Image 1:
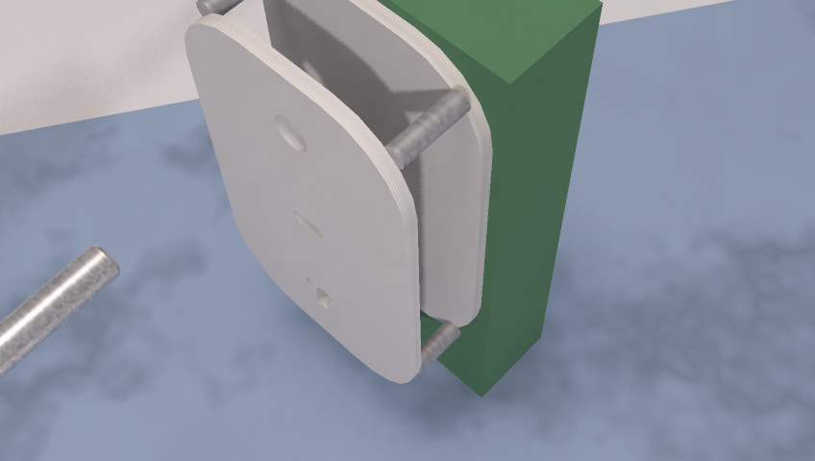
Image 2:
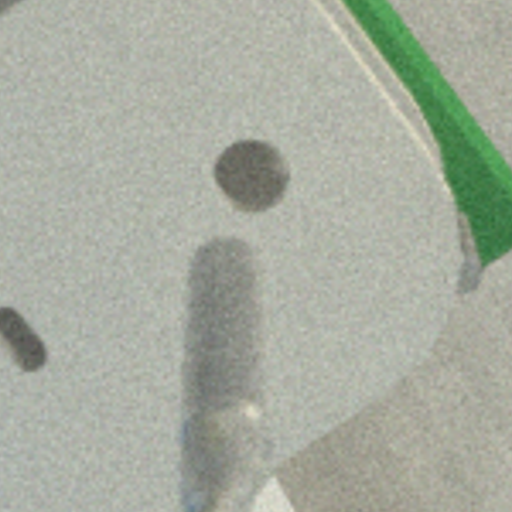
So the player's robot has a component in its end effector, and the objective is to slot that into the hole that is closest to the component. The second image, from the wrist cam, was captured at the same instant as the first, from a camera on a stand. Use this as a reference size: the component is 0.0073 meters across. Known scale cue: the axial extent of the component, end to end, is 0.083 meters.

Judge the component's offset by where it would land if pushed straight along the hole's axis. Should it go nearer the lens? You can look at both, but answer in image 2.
No
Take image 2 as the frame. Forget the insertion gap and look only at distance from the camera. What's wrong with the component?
Too close to the camera.
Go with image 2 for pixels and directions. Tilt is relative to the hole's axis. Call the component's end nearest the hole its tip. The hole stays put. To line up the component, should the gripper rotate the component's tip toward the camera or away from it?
Rotate the tip 2.0° away from the camera.
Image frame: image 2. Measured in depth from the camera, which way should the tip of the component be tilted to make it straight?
Away from the camera
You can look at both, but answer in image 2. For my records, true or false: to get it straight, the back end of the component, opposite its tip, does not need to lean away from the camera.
True
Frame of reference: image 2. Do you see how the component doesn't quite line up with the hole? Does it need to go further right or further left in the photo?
It needs to go further right.
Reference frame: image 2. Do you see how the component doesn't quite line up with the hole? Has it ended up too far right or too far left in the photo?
It's ended up too far left.
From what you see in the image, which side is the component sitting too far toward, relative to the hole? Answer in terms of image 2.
The left
